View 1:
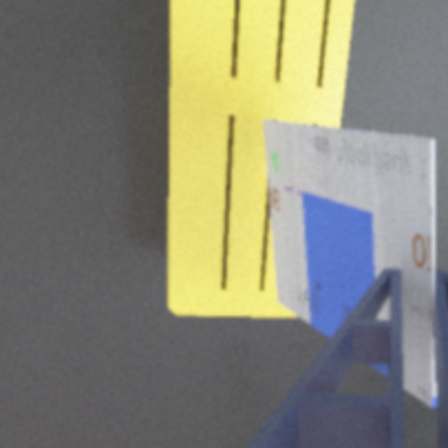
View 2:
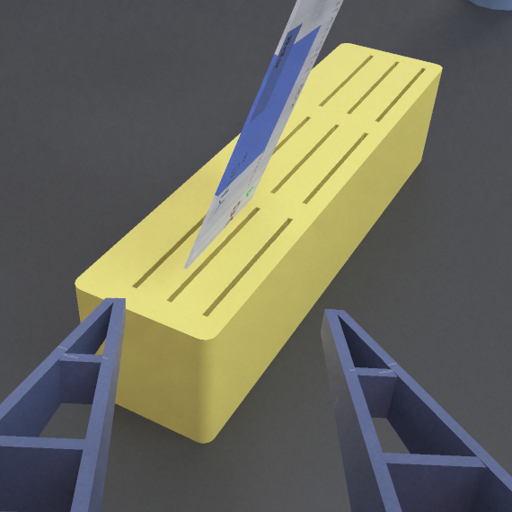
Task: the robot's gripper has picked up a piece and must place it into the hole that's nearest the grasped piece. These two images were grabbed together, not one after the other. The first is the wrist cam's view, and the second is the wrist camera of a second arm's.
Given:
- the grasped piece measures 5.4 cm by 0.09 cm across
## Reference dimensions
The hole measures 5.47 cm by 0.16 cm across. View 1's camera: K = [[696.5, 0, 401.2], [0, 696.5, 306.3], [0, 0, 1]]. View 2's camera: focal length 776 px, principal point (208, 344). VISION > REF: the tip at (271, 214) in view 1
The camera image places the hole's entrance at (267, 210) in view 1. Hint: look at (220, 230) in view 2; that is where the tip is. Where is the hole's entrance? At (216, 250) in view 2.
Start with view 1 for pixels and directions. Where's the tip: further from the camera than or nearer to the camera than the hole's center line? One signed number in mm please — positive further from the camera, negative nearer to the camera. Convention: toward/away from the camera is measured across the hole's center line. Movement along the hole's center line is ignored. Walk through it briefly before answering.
View 1: tip at (271, 214), hole at (267, 210)
View 2: tip at (220, 230), hole at (216, 250)
Let g be the gap along the axis, d the offset away from view 1's camera, and s the offset to the right in view 1
s ≈ 0.8 mm
In view 1 it looks 1.4 mm out along the axis: 0.34 g + 0.94 d - 0.01 s = 1.4
In view 2 it looks 6.0 mm out along the axis: 0.8 g - 0.59 d - 0.13 s = 6.0
Solving: g = 6.9 mm, d = -1.0 mm
=> -1.0

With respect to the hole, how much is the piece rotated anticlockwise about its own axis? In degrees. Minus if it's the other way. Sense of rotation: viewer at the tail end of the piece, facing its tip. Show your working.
Across its tip, its midline runs from (264, 124) to (278, 297)
Matched to the hole, that would run from (274, 124) to (269, 298)
So it's rolled about 6° anticlockwise
=> +6

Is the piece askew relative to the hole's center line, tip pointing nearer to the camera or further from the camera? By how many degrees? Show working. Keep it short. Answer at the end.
Tip at (271, 214)
50 mm back along its center line: (349, 246)
If it were straight, that would be at (290, 288)
The difference has a component of 21.9 px nearer to the camera
At about 3.86 px/mm, that's 21.9 / 3.86 = 5.7 mm
Its tail end leans asin(5.7 / 50) = 7° that way, so its tip points further from the camera
=> further, 7 degrees
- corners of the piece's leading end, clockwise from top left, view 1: (263, 124), (266, 124), (279, 296), (276, 297)
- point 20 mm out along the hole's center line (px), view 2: (218, 195)
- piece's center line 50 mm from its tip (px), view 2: (288, 78)
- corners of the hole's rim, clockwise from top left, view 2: (254, 207), (259, 209), (172, 300), (167, 298)
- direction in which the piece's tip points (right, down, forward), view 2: [-0.34, 0.70, 0.63]
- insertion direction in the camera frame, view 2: [-0.01, 0.72, 0.70]
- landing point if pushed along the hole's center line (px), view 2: (220, 249)
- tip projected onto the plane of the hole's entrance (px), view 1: (269, 206)
